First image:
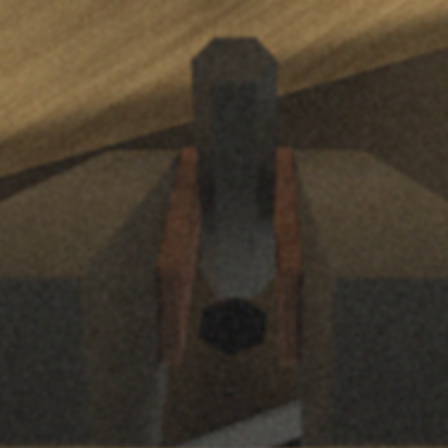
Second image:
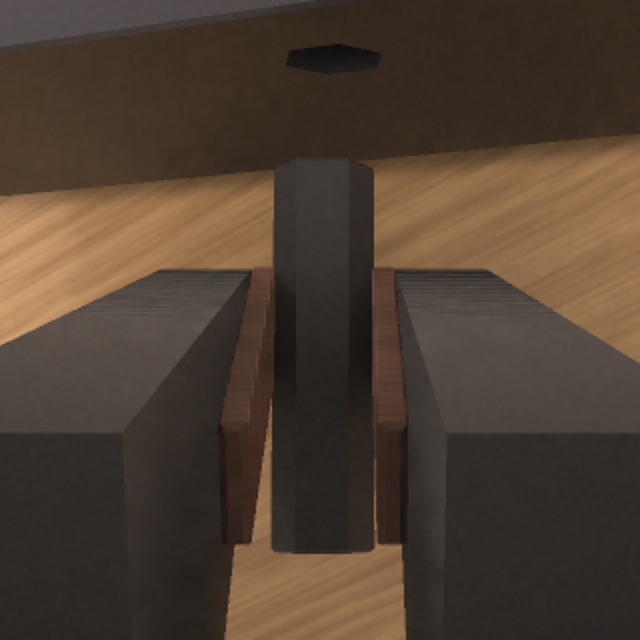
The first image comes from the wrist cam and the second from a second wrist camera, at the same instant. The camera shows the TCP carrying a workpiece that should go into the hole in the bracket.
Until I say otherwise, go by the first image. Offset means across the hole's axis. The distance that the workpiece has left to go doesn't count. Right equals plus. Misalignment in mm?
0.7 mm

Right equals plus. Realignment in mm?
-0.7 mm

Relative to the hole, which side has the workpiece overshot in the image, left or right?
Right

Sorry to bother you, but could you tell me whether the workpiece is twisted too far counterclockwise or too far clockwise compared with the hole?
Clockwise
